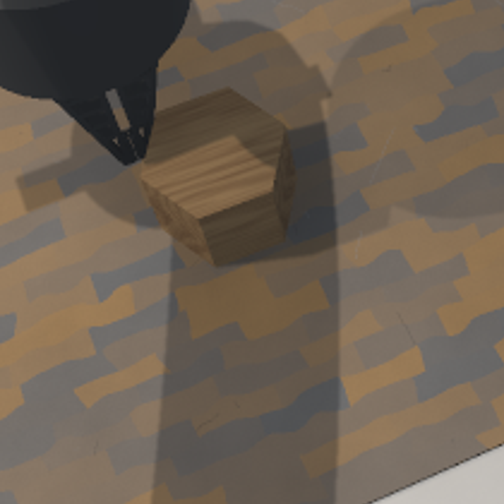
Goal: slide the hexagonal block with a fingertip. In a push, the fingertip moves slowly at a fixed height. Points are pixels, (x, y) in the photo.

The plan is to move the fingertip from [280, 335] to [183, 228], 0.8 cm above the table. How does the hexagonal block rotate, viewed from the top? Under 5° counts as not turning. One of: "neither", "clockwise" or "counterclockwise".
clockwise
